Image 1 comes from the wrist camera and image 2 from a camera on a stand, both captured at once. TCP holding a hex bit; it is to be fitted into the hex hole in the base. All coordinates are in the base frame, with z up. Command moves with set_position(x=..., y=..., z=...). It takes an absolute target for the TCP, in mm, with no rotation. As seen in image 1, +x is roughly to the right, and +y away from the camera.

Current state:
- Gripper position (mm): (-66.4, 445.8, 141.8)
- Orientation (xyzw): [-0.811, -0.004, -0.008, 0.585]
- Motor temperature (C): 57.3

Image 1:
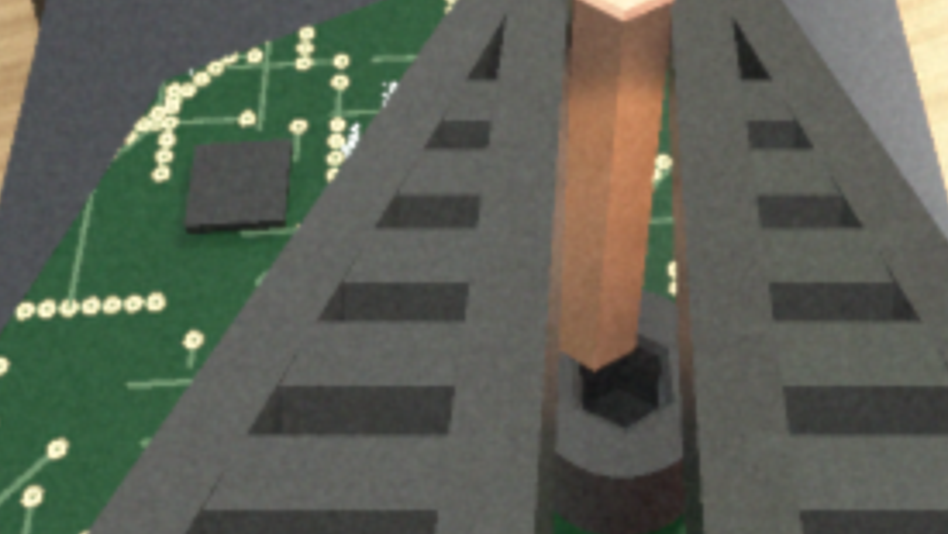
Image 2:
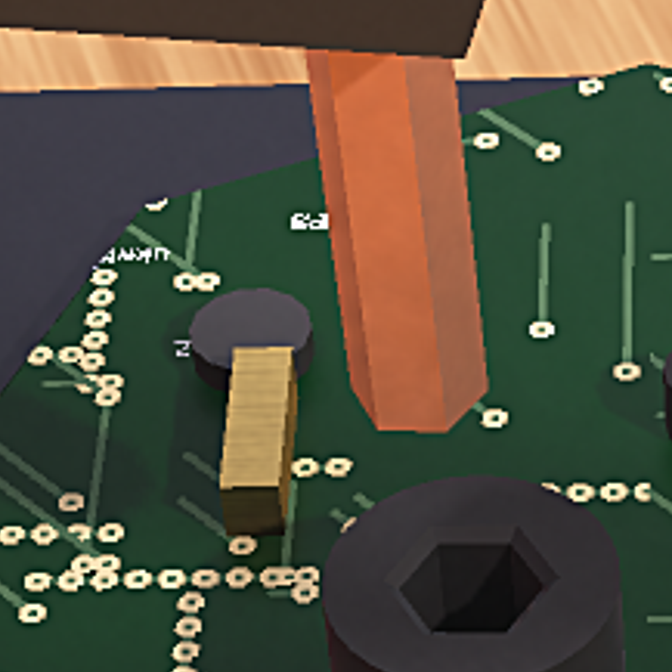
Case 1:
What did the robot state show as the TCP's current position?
(-66.4, 445.8, 141.8)

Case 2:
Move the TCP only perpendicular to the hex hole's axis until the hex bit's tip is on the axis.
set_position(x=-64.3, y=447.8, z=141.8)

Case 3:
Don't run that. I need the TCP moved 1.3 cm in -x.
set_position(x=-79.4, y=445.8, z=141.8)
